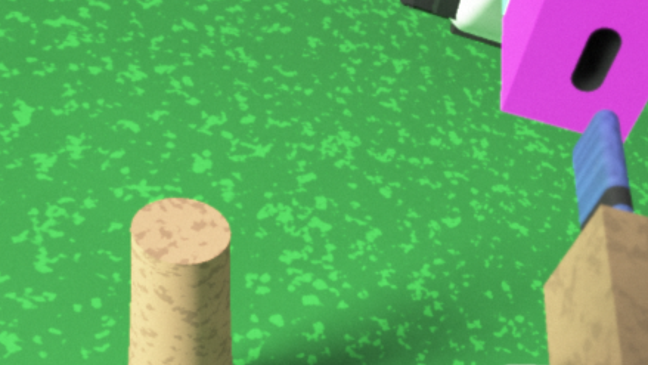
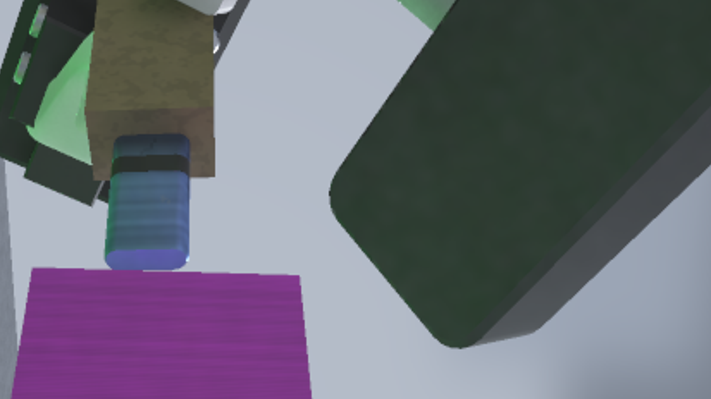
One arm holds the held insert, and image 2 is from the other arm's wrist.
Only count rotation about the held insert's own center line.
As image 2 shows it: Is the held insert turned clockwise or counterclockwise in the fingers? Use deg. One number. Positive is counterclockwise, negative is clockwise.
28
